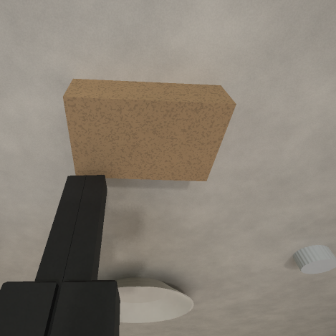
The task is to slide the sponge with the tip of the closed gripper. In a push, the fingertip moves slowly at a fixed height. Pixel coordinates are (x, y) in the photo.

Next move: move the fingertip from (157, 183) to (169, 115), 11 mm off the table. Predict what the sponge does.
It slides, and turns counterclockwise by about 25° (seen from above).
